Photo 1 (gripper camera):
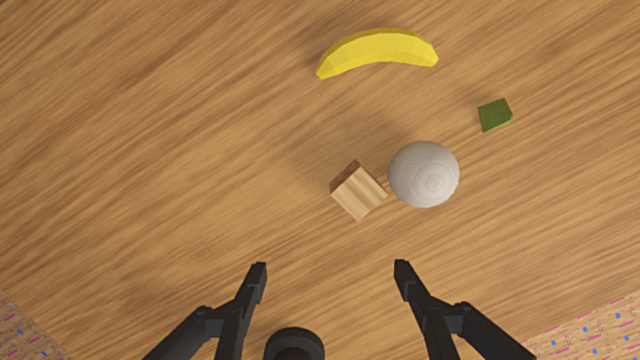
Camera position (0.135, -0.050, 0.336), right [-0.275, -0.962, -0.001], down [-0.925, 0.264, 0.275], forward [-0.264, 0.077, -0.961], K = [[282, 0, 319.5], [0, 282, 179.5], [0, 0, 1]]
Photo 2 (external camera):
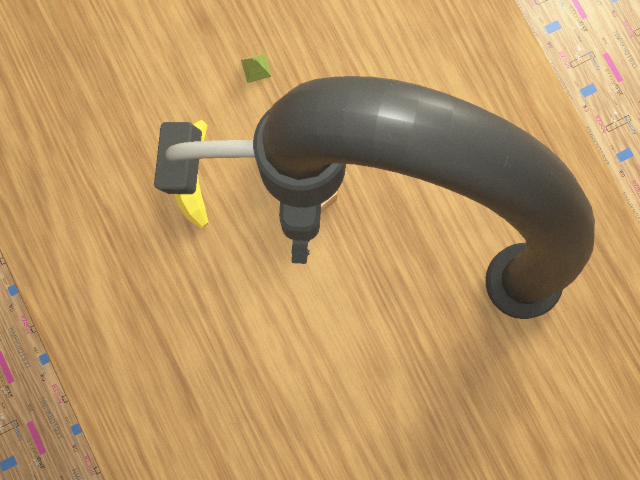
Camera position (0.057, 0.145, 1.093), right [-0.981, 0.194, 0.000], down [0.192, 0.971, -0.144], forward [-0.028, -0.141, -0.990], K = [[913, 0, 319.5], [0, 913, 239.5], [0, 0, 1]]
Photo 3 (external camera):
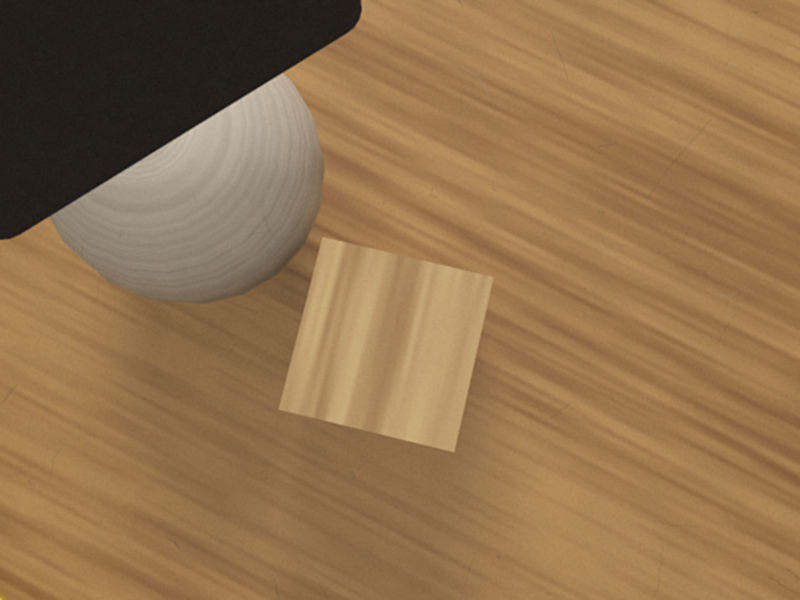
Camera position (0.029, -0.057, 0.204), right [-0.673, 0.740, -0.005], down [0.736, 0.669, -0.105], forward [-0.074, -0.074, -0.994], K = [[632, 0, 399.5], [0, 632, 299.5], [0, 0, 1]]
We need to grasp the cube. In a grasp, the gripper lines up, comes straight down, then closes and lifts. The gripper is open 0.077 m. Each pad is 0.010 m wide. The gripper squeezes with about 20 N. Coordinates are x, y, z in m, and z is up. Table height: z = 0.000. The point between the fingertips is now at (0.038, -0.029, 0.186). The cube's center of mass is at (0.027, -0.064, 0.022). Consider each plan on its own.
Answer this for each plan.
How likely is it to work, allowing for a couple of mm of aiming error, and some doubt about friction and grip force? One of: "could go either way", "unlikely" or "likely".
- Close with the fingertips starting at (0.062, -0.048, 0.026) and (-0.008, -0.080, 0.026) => likely
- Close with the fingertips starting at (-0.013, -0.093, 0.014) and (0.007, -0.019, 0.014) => unlikely
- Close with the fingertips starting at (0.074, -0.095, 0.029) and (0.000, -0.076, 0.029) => unlikely
